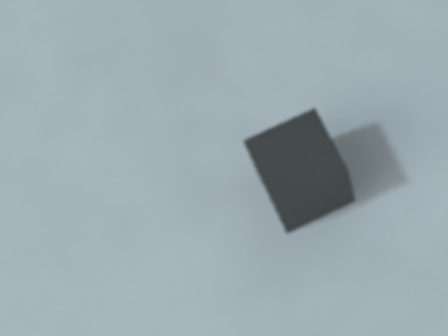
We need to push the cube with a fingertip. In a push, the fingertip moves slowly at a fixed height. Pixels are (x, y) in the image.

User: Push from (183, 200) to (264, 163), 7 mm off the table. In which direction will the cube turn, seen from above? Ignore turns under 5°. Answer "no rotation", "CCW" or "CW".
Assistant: CW
